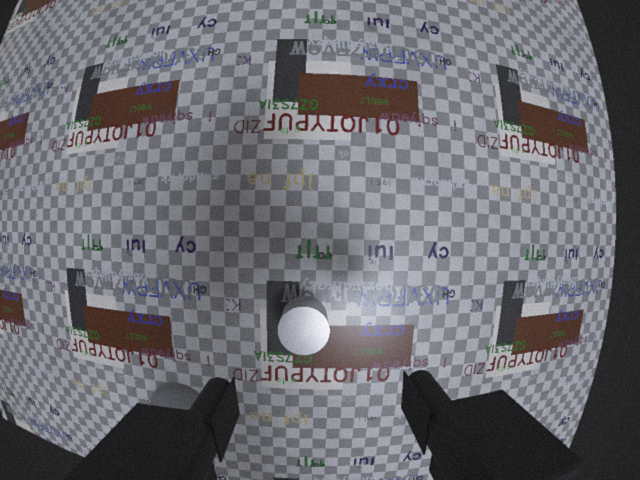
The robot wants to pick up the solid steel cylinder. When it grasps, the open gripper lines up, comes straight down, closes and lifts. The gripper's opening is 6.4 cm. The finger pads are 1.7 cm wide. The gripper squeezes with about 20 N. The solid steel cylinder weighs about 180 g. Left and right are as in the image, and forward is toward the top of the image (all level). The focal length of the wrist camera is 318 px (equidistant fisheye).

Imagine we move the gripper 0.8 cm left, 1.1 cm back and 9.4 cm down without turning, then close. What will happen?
It's held firmly, and lifts cleanly.

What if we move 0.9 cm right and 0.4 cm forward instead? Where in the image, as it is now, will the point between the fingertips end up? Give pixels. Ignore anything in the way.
[344, 386]

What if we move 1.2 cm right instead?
[351, 395]
